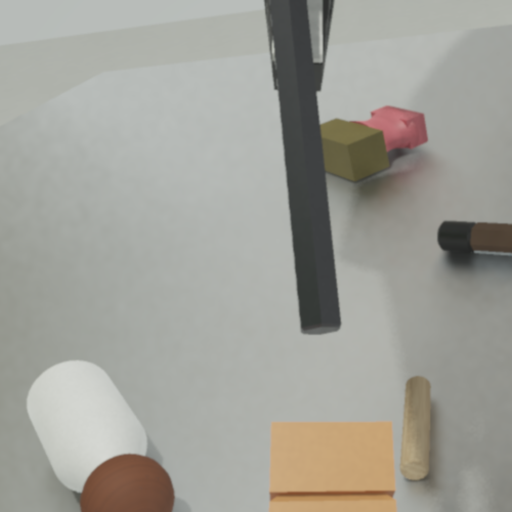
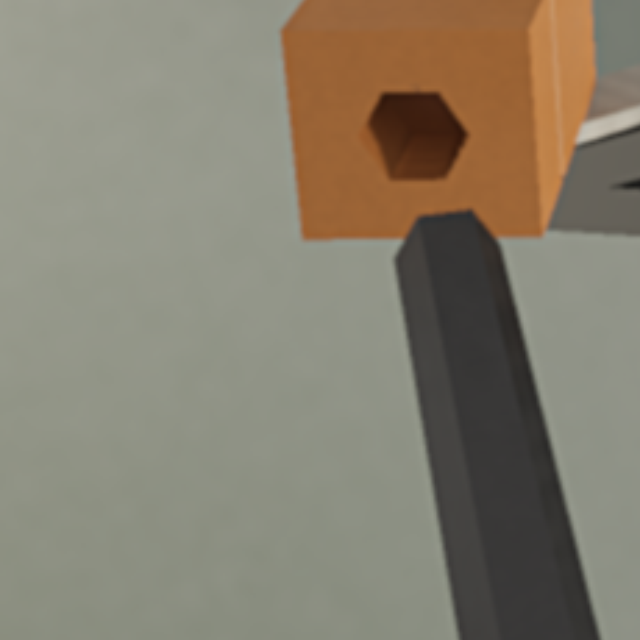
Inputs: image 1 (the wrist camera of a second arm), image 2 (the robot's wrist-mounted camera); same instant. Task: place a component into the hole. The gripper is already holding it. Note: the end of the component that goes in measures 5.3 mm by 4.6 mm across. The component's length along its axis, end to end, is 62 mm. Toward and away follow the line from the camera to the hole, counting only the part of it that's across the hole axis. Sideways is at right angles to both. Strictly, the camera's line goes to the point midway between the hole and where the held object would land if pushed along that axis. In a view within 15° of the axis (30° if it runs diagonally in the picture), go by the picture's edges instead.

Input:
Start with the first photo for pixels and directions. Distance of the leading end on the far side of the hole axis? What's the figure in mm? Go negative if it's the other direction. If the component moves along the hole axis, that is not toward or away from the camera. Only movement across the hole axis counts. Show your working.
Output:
The first photo: leading end at [321, 330], hole at [329, 444]
The second photo: leading end at [446, 248], hole at [413, 136]
Let g be the gap along the axis, d the offset away from the first photo's camera, and s the offset to the right in the first photo
s ≈ -0.8 mm
In the first photo it looks 12.9 mm out along the axis: 0.94 g - 0.34 d = 12.9
In the second photo it looks 4.0 mm across the axis (right is positive): -0.9 d - 0.45 s = 4.0
Solving: g = 12.3 mm, d = -4.0 mm
So: -4.0
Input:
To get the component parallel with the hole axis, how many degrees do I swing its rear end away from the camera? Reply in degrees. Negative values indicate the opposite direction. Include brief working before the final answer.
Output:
Leading end at [321, 330]
30 mm back along its center line: [297, 93]
If it were straight, that would be at [319, 132]
The difference has a component of 46.9 px toward the camera
At about 5.41 px/mm, that's 46.9 / 5.41 = 8.7 mm
Its rear end leans asin(8.7 / 30) = 17° that way, so its leading end points away from the camera
So: 17
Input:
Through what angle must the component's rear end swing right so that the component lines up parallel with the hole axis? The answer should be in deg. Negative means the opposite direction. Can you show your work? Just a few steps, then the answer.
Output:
Leading end at [321, 330]
30 mm back along its center line: [297, 93]
If it were straight, that would be at [319, 132]
The difference has a component of 20.9 px left
At about 7.81 px/mm, that's 20.9 / 7.81 = 2.7 mm
Its rear end leans asin(2.7 / 30) = 5° that way, so its leading end points right
So: 5
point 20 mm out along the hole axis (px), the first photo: [327, 290]
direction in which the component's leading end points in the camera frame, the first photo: [0.11, 0.97, -0.23]
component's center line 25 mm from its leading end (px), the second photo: [512, 559]
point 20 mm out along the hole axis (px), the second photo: [325, 304]
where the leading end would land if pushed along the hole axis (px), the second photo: [489, 151]
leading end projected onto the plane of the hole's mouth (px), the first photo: [321, 431]
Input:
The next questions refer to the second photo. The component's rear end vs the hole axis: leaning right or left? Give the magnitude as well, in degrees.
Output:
right, 17°
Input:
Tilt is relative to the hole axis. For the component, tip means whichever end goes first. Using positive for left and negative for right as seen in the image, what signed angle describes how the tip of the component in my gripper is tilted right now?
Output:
17°
